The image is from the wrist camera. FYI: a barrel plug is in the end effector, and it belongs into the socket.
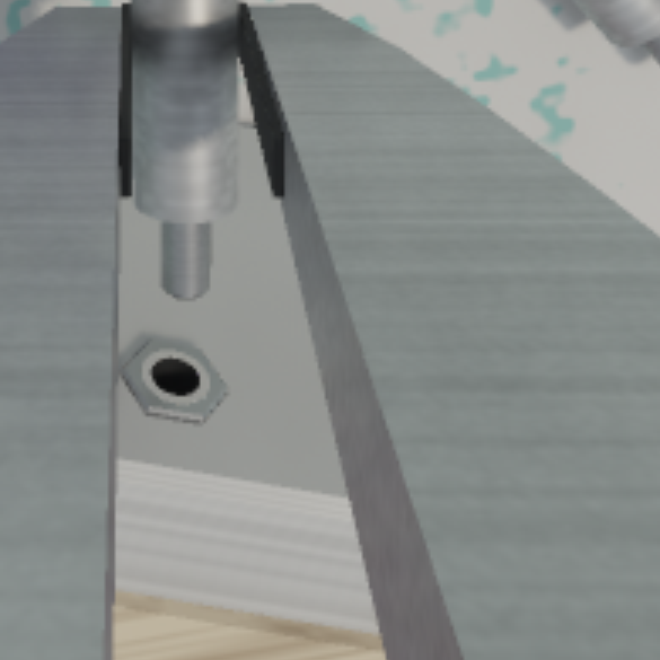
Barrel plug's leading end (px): [185, 291]
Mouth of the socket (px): [175, 376]
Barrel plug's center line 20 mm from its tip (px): [185, 123]
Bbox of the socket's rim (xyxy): [150, 357, 200, 396]
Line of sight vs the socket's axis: 46°
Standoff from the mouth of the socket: 10.7 mm
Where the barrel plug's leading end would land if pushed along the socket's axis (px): [166, 360]
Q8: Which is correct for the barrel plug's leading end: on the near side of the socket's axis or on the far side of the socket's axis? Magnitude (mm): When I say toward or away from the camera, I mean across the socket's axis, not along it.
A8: 1.9 mm to the far side
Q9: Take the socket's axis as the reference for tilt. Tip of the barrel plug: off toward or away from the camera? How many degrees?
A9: Toward, 11°
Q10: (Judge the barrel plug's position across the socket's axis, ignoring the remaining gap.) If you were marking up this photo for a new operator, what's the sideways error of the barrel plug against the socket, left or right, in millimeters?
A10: Left, 1.5 mm
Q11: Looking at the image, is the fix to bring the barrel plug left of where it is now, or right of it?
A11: The fix is to bring it right.
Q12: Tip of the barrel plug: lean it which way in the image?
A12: Left
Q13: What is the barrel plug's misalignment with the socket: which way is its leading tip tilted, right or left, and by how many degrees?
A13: Right, 14 degrees
